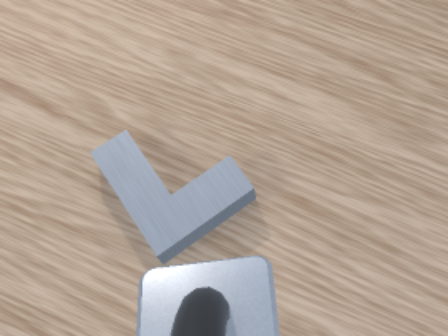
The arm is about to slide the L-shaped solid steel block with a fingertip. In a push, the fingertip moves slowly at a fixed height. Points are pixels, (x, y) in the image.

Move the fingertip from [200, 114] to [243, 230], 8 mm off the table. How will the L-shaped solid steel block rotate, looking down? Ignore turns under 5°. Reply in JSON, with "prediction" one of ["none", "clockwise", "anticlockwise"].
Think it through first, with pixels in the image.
In the image, it goes mostly down.
The center of mass is at [168, 196].
The push's line passes right of the center of mass.
Pushing down, right of the center of mass, turns it clockwise.
Answer: {"prediction": "clockwise"}
